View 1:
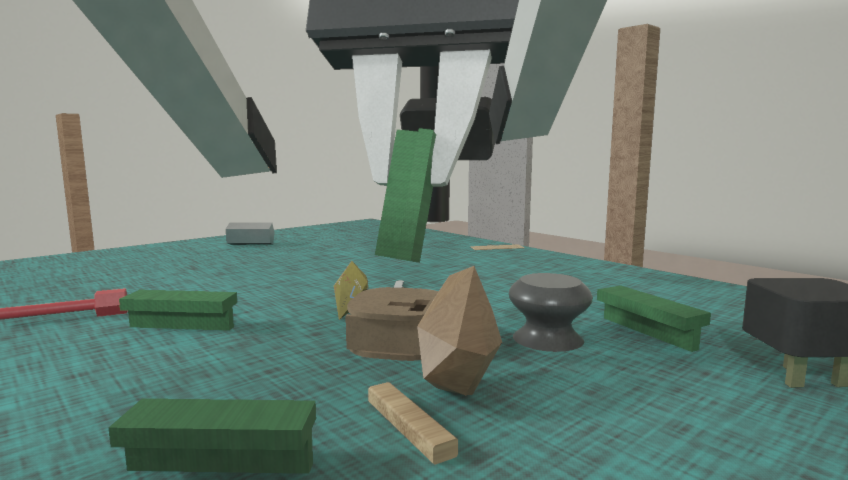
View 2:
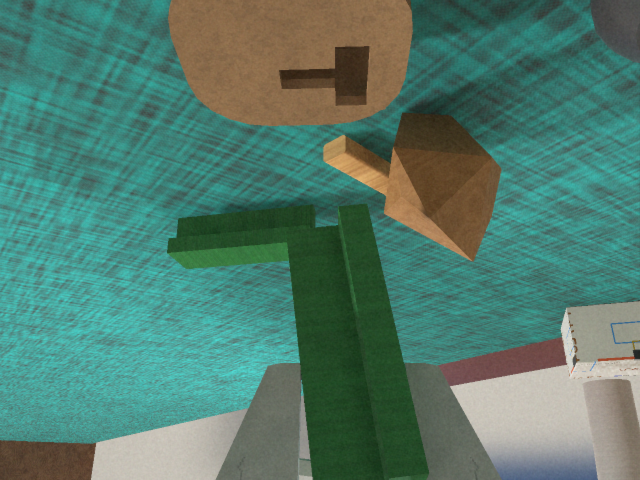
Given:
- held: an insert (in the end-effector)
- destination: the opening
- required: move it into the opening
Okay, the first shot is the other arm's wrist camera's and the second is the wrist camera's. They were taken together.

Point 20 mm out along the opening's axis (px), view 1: (407, 269)
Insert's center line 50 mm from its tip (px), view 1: (412, 160)
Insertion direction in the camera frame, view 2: [0.00, -0.92, 0.40]
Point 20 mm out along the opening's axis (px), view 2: (325, 149)
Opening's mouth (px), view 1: (407, 304)
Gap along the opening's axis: 30.7 mm
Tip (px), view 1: (395, 258)
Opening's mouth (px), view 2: (324, 78)
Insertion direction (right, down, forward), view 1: [0.00, 0.98, 0.18]
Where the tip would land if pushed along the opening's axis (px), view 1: (396, 317)

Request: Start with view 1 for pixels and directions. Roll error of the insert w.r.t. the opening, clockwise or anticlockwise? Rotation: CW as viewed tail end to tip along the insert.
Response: Clockwise
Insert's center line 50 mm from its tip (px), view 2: (357, 423)
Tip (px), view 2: (326, 233)

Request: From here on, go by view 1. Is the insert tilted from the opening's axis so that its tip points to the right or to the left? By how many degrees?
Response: Left, 10°

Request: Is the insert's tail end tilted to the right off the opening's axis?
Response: Yes

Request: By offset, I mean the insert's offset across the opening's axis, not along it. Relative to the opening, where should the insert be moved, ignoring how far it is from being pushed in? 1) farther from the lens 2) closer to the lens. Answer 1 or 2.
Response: 1

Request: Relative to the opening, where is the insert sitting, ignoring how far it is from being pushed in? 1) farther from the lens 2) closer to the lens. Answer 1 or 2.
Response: 2
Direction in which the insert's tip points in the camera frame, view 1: [-0.17, 0.98, -0.04]

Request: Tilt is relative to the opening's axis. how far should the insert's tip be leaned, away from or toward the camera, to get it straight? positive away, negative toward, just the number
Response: +12°
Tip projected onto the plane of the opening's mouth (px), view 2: (325, 133)

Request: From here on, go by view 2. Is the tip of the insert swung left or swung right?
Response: It's swung left.

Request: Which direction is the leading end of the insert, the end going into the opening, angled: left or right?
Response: left
